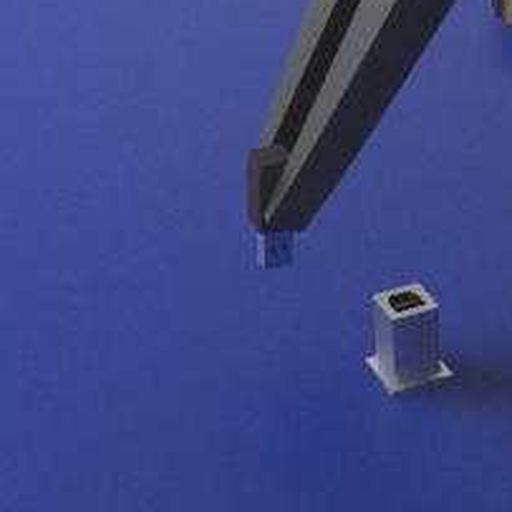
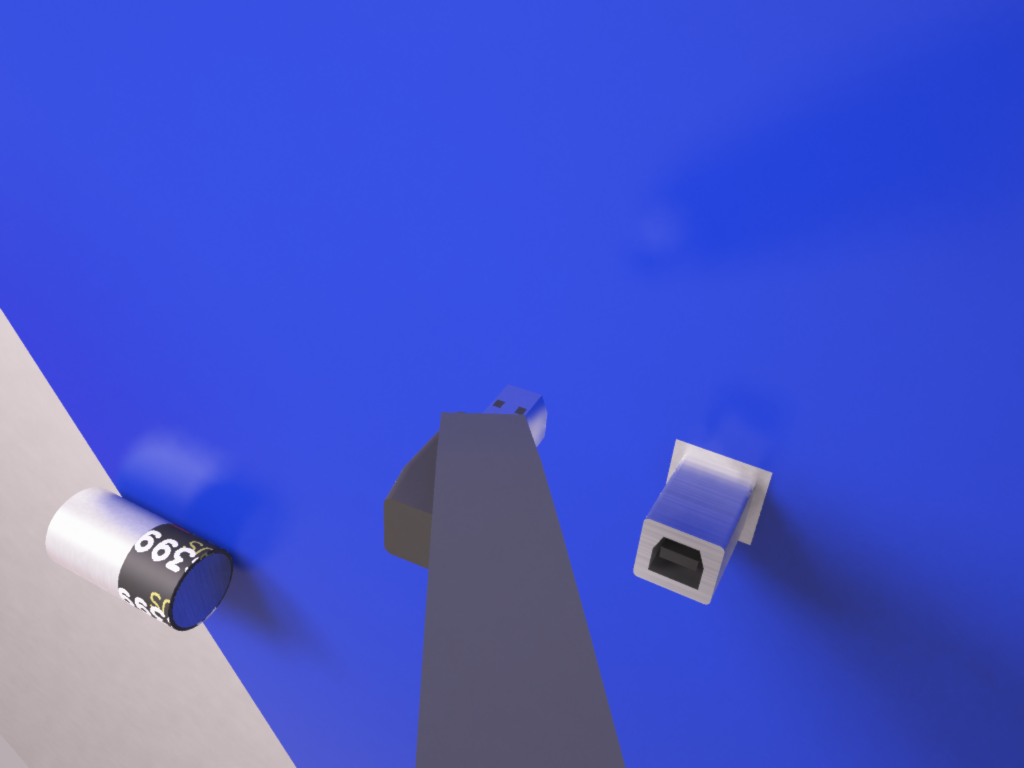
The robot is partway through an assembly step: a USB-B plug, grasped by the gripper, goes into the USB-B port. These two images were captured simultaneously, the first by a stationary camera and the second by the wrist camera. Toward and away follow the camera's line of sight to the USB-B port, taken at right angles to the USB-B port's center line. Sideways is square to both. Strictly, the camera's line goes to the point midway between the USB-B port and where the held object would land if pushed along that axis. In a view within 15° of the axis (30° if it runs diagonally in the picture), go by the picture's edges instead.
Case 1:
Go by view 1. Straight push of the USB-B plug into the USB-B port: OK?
Not yet. Swing the USB-B plug's back end 3 degrees left, pivoting on its tip. Shift the USB-B plug 34 mm right and 12 mm to the near side. Then push it straight in.
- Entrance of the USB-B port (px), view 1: (405, 301)
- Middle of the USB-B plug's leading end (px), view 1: (274, 260)
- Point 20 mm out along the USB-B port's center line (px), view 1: (401, 236)
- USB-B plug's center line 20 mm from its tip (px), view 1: (272, 195)
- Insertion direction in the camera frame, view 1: [0.08, 0.90, 0.43]
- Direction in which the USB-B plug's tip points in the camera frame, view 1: [0.03, 0.90, 0.43]
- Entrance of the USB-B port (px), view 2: (677, 561)
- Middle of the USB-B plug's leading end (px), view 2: (523, 408)
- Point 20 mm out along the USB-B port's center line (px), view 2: (633, 644)
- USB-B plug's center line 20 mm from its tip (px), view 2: (463, 481)
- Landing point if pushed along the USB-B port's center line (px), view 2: (543, 387)
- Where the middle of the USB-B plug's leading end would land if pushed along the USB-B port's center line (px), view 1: (275, 283)
